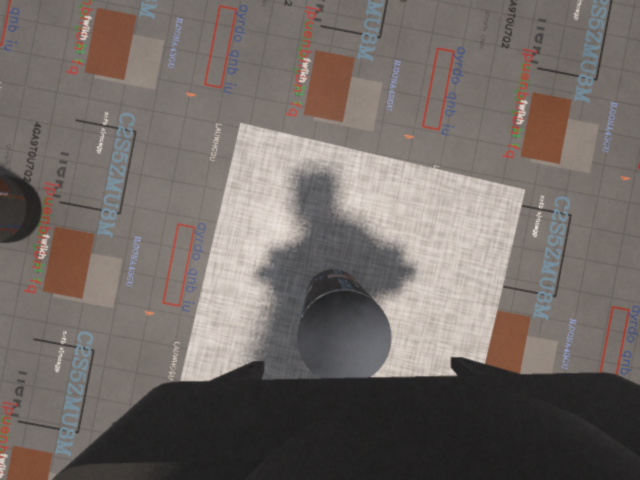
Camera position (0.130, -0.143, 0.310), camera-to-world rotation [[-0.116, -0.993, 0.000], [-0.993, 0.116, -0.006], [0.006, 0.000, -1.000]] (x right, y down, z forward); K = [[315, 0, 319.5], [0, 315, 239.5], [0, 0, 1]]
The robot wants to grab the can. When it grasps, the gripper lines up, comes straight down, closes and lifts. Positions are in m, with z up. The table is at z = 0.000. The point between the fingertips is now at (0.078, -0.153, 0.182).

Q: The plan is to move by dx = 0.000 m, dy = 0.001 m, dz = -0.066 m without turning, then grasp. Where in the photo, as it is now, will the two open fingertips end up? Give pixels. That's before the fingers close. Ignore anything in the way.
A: (281, 322) and (404, 320)

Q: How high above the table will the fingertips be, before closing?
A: 0.116 m

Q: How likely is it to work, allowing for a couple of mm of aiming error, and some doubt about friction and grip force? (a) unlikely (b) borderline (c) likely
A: c
